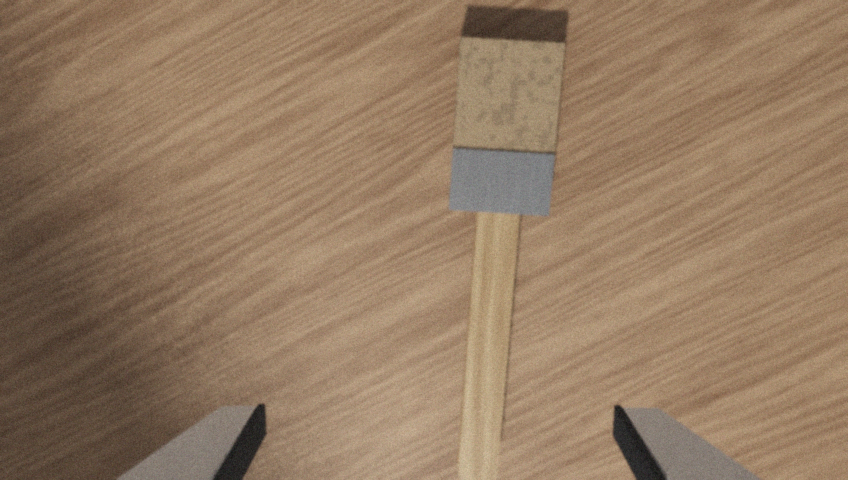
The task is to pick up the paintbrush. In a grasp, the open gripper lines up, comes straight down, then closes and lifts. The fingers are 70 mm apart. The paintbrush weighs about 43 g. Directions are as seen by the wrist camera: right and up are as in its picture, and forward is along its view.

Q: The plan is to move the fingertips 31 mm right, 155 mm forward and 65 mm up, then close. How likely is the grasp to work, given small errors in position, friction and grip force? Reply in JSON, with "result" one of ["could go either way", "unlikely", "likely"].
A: {"result": "likely"}

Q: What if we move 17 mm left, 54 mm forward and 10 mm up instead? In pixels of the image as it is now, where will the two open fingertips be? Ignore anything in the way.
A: (249, 331) and (498, 332)

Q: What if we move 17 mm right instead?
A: (352, 418) and (699, 420)

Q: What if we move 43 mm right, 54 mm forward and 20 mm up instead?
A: (463, 297) and (714, 297)

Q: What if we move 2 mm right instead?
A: (274, 418) and (620, 420)

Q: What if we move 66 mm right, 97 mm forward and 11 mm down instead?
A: (521, 376) and (726, 377)

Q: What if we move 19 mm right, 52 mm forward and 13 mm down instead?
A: (375, 417) and (627, 418)

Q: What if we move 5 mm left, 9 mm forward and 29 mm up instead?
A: (252, 272) and (577, 272)

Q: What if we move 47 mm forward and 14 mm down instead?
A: (305, 425) and (565, 426)
